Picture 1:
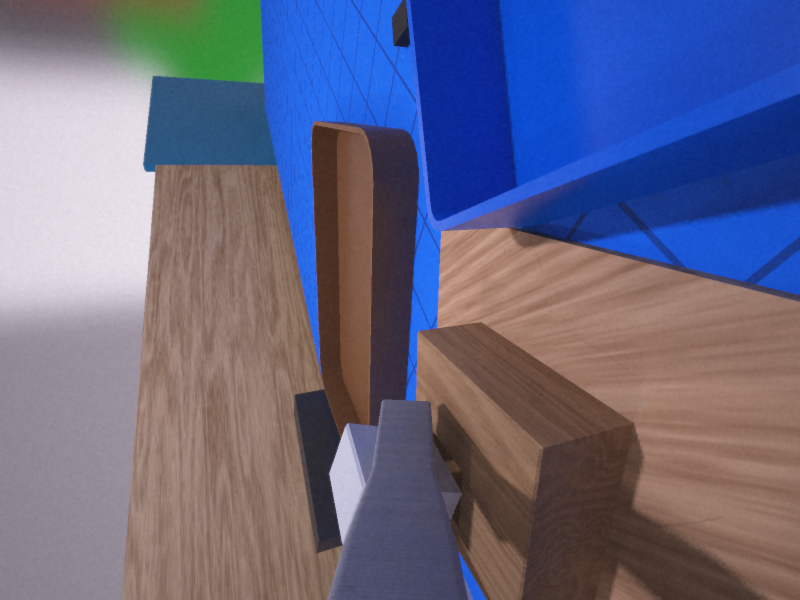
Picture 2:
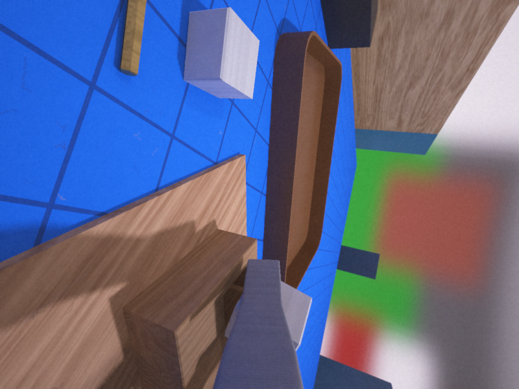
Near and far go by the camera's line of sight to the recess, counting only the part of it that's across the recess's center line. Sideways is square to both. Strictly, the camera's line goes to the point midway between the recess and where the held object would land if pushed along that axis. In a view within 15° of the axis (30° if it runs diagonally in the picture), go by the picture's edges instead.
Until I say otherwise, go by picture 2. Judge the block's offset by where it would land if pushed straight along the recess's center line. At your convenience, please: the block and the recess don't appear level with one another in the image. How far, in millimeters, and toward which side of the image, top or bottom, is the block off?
Toward the bottom, 2.5 mm
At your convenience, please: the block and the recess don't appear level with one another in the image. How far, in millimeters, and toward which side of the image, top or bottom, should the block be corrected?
Toward the top, 2.5 mm
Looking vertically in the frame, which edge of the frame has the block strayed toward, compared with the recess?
The bottom edge
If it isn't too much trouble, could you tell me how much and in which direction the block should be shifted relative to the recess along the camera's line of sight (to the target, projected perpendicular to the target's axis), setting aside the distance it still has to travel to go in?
3.9 mm away from the camera
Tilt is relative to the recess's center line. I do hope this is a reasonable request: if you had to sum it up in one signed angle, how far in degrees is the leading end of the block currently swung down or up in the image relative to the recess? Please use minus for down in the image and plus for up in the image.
+10°
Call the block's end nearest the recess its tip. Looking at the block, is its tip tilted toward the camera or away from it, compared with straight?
toward
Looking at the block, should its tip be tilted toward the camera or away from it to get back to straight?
away
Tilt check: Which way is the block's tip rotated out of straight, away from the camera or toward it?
The tip is rotated 16° toward the camera.
